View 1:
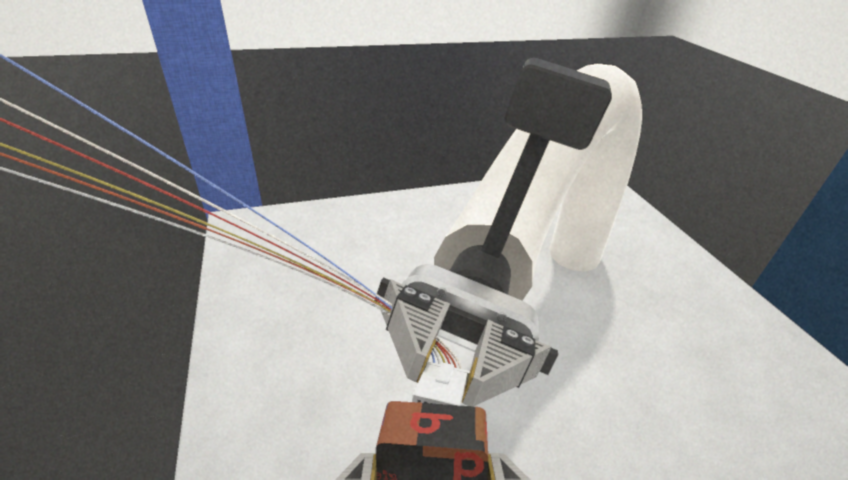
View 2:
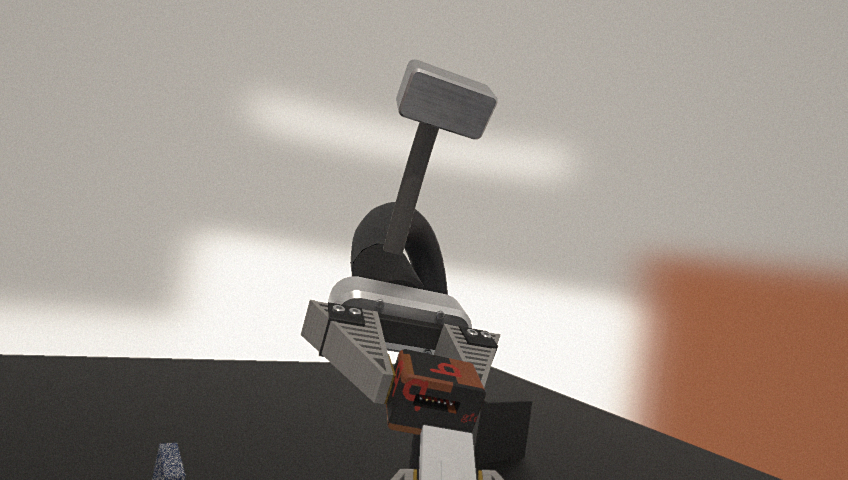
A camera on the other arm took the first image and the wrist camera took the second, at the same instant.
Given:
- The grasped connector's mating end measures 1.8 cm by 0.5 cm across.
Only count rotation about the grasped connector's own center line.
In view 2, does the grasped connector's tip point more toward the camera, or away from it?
Away
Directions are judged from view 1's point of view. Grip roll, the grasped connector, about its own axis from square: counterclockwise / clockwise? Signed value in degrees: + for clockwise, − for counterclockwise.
-12
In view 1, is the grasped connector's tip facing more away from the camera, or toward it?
Toward
